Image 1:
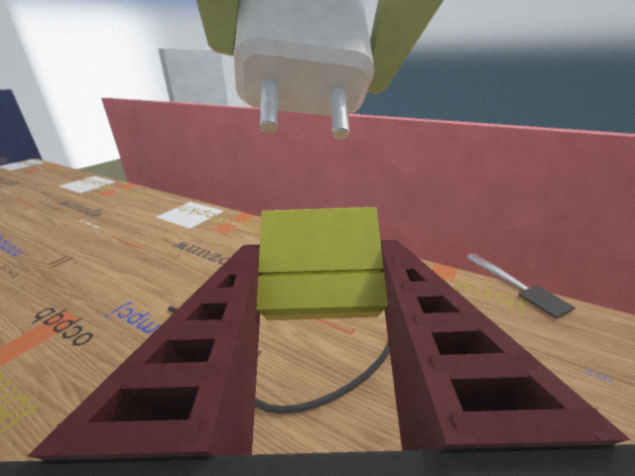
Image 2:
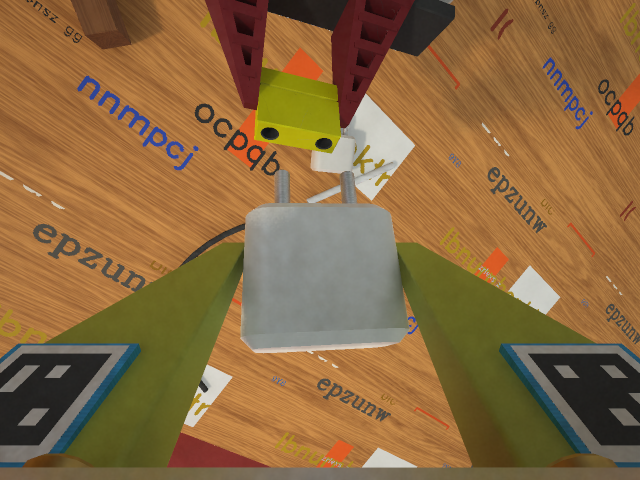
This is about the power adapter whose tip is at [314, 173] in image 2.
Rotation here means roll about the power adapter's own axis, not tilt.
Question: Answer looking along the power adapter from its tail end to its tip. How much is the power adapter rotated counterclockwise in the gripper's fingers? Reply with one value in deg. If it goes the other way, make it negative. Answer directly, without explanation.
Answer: -6.2

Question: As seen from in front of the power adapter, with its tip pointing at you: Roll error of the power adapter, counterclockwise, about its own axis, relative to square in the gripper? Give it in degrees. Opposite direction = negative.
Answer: 6.2

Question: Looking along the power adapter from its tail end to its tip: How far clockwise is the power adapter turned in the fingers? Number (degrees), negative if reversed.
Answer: 6.2

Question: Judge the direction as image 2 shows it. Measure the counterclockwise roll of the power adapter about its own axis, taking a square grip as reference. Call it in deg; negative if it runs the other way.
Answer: -6.2
